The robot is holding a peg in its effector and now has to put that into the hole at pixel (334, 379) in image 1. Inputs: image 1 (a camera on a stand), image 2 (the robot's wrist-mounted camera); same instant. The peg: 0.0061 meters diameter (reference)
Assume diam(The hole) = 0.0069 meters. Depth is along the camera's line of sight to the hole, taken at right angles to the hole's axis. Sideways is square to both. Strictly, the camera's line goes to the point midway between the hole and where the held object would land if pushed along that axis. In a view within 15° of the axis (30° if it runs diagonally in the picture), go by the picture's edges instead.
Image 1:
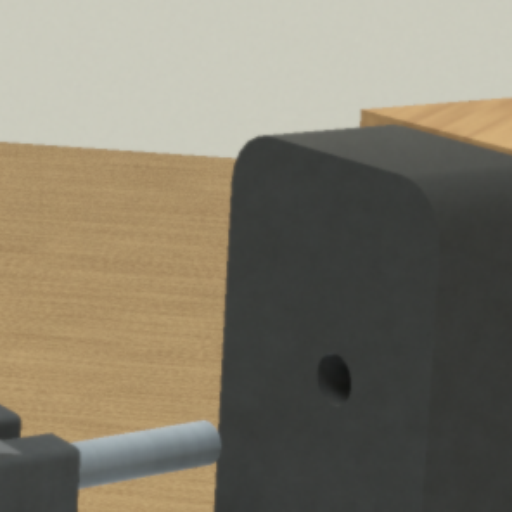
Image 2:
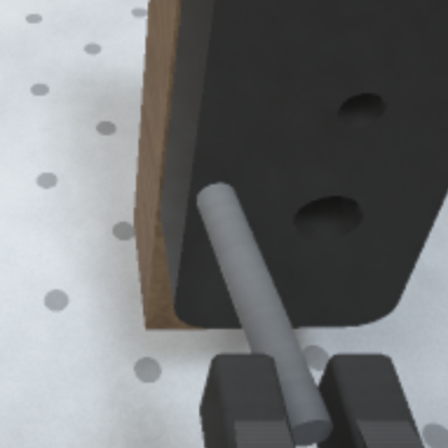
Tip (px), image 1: (205, 442)
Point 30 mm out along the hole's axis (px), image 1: (144, 408)
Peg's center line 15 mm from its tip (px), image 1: (123, 457)
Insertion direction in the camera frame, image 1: [0.84, -0.05, 0.54]
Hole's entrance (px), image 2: (361, 110)
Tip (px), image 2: (215, 197)
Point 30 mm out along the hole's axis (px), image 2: (443, 285)
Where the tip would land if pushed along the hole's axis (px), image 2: (210, 175)
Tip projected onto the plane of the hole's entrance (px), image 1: (231, 438)
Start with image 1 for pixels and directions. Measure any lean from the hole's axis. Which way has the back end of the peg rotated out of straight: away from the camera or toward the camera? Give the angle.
Toward the camera, 7°
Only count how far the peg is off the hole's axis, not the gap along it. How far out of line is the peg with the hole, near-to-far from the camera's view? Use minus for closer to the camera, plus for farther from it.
+25 mm
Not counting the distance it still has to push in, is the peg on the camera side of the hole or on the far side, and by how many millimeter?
On the far side, 25 mm.
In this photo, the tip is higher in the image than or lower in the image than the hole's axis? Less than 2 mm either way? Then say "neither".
Lower
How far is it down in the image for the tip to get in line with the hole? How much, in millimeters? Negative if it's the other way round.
-6
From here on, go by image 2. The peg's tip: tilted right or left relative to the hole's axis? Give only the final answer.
Left
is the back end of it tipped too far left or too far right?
right
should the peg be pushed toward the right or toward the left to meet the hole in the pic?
toward the right
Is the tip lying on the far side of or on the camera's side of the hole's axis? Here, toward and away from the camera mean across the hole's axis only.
Far side
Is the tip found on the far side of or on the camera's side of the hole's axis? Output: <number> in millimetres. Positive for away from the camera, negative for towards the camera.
5
